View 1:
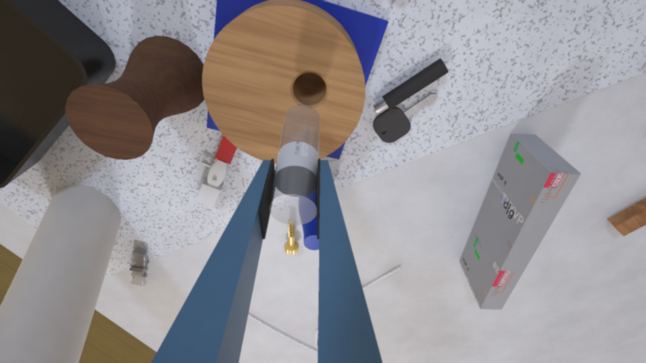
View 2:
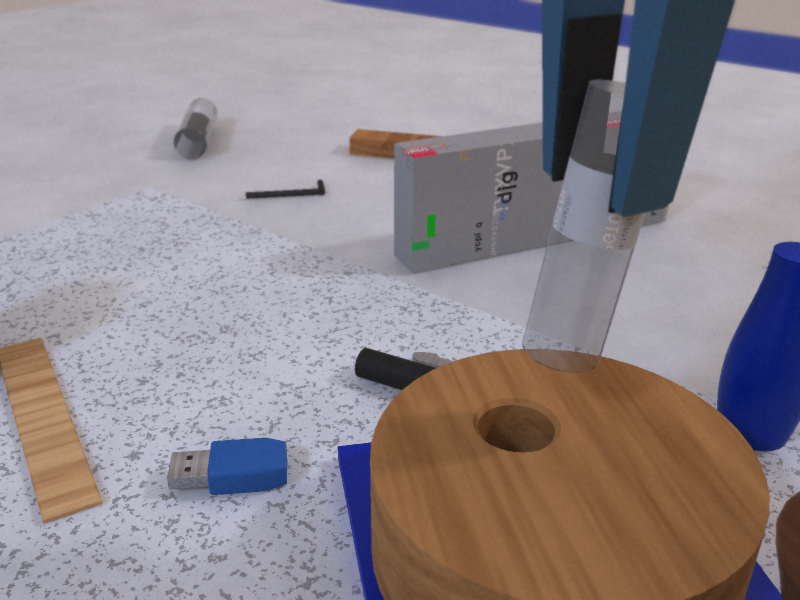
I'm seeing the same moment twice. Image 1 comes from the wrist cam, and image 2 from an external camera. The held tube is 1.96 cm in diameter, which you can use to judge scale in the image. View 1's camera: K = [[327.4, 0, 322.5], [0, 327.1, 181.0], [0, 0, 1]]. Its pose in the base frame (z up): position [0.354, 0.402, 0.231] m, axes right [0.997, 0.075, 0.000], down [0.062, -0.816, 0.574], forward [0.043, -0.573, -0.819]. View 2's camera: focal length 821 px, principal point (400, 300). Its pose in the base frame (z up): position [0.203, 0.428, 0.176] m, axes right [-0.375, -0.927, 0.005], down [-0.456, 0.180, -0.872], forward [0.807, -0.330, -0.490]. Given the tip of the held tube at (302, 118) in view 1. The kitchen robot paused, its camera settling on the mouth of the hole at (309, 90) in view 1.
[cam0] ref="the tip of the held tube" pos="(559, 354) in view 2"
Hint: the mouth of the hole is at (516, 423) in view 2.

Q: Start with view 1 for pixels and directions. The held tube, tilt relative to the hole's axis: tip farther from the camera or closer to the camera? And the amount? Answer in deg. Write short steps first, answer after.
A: If it were straight, the held tube would be seen about 24° from end-on
It's seen about 34° from end-on
Its rear end leans 34 - 24 = 10° farther from the camera, so its tip points closer to the camera
=> closer, 10°
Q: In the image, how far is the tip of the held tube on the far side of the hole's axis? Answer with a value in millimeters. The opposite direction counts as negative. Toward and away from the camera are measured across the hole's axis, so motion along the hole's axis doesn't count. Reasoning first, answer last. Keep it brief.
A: View 1: tip at (302, 118), hole at (309, 90)
View 2: tip at (559, 354), hole at (516, 423)
Let g be the gap along the axis, d the offset away from view 1's camera, and s the offset to the right in view 1
s ≈ -2.3 mm
In view 1 it looks 15.5 mm out along the axis: 0.34 g + 0.94 d + 0.02 s = 15.5
In view 2 it looks 18.3 mm out along the axis: 0.79 g + 0.29 d + 0.53 s = 18.3
Solving: g = 21.5 mm, d = 8.8 mm
=> 8.8
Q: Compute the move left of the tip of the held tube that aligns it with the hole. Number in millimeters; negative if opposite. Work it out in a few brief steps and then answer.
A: Tip at (302, 118), hole at (309, 90)
Gap along the axis ≈ 21.3 mm
Pushed straight in, it lands at (304, 104)
Its miss has a component of 3.9 px left
Scale that way ≈ 1.68 px/mm
Offset = 3.9 / 1.68 = 2.3 mm
=> -2.3
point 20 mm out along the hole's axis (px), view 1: (308, 103)
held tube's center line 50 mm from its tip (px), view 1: (295, 182)
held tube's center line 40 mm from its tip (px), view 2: (602, 204)
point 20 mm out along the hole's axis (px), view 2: (522, 360)
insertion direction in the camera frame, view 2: [-0.01, 0.87, 0.49]
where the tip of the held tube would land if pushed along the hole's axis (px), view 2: (551, 422)
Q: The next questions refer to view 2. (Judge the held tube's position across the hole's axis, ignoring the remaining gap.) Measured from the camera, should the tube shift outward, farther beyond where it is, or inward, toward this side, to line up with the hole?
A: Inward
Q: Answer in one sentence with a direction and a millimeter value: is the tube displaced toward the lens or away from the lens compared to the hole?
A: It is displaced 2.5 mm away from the lens.
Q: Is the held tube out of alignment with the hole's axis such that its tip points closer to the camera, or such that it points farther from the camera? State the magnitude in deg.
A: closer, 5°
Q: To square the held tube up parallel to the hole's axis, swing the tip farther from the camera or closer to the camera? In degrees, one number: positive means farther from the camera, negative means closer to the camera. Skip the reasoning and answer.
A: 5
